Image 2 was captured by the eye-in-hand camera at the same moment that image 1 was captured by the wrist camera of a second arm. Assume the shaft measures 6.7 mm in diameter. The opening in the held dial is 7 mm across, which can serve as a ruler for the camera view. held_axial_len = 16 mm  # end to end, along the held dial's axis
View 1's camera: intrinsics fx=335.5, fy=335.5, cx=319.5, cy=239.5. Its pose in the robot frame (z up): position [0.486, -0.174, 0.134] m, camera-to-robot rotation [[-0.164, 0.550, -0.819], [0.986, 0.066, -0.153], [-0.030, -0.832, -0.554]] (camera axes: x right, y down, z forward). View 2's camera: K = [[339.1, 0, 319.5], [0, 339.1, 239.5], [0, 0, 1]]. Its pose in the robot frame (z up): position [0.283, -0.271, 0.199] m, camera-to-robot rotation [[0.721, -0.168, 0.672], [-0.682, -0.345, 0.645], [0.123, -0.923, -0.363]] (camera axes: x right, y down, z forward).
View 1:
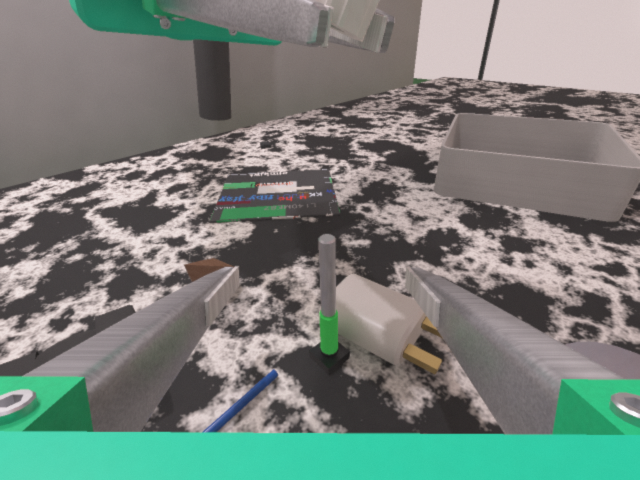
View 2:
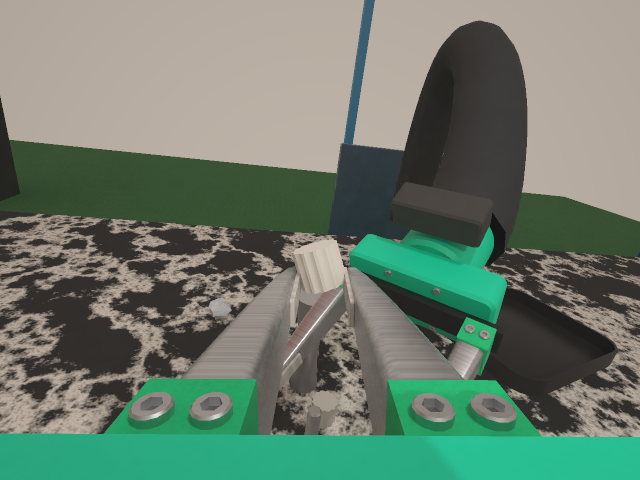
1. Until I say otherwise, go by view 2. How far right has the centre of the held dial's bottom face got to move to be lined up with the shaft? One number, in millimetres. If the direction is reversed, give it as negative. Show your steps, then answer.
Leading end at x=324, y=284, shaft at x=315, y=410
Gap along the axis ≈ 69.4 mm
Pushed straight on, it lands at x=306, y=410
Its miss has a component of 8.5 px left
Scale that way ≈ 2.07 px/mm
Offset = 8.5 / 2.07 = 4.1 mm
So: +4.1
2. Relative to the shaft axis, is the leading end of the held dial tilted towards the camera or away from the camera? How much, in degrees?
9 degrees towards
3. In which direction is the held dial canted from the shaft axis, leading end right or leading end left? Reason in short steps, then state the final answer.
Leading end at x=324, y=284
10 mm back along its center line: x=318, y=261
If it were straight, that would be at x=328, y=262
The difference has a component of 9.9 px left
At about 2.49 px/mm, that's 9.9 / 2.49 = 4.0 mm
Its top leans asin(4.0 / 10) = 24° that way, so its leading end points right
So: right
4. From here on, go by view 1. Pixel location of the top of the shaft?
x=326, y=237
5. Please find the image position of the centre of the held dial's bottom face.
x=333, y=26
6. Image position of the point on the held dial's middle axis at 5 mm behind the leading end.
x=340, y=6
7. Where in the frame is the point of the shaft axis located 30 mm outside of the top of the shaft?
x=325, y=164
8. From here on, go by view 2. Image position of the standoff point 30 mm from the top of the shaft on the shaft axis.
x=322, y=361
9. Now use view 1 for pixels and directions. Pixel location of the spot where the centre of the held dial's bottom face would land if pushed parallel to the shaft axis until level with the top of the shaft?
x=334, y=233
